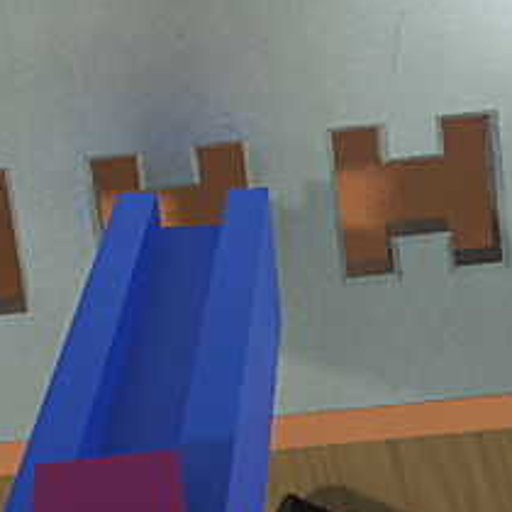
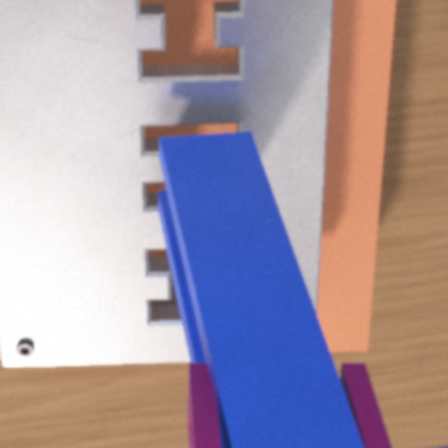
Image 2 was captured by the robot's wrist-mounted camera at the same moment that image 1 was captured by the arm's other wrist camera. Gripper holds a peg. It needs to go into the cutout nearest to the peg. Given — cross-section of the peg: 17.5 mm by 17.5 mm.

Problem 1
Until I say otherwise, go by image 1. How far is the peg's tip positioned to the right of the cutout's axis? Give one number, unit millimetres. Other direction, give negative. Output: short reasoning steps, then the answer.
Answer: Tip at (200, 258), cutout at (175, 227)
Gap along the axis ≈ 6.0 mm
Pushed straight in, it lands at (199, 239)
Its miss has a component of 24.3 px to the right
Scale that way ≈ 8.25 px/mm
Offset = 24.3 / 8.25 = 2.9 mm
=> 2.9

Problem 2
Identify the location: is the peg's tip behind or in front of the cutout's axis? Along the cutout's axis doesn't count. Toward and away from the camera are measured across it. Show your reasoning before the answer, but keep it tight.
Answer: Image 1: tip at (200, 258), cutout at (175, 227)
Image 2: tip at (203, 171), cutout at (192, 168)
Let g be the gap along the axis, d the offset away from image 1's camera, and s the offset to the right in image 1
s ≈ 2.9 mm
In image 1 it looks 3.5 mm out along the axis: 0.34 g + 0.94 d - 0.02 s = 3.5
In image 2 it looks 0.8 mm out along the axis: 0.51 g + 0.17 d - 0.85 s = 0.8
Solving: g = 5.8 mm, d = 1.7 mm
=> Behind

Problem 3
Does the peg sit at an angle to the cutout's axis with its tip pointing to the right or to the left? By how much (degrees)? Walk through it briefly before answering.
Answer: Tip at (200, 258)
30 mm back along its center line: (168, 408)
If it were straight, that would be at (203, 373)
The difference has a component of 35.3 px to the left
At about 10.41 px/mm, that's 35.3 / 10.41 = 3.4 mm
Its tail end leans asin(3.4 / 30) = 7° that way, so its tip points to the right
=> 7° right

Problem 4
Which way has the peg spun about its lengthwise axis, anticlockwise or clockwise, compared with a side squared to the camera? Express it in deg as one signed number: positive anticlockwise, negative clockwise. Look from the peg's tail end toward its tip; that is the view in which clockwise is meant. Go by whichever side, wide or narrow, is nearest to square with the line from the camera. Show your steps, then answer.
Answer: Across its tip, its midline runs from (127, 259) to (275, 256)
Square to the camera, that would run from (127, 241) to (274, 275)
So it's rolled about 17° anticlockwise
=> 17

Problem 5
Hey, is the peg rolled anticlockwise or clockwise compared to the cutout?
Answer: Clockwise

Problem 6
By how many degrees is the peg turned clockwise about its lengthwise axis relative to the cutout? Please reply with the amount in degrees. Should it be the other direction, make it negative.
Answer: 2

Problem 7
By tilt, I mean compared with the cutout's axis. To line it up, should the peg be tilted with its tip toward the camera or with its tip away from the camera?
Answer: Tilt it 8° with its tip away from the camera.

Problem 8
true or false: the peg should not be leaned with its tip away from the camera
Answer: false
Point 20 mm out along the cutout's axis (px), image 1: (174, 291)
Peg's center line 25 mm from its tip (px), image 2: (228, 258)
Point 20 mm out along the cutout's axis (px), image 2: (197, 223)
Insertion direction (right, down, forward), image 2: [0.01, -0.45, 0.89]
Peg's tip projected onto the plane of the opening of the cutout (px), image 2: (201, 155)
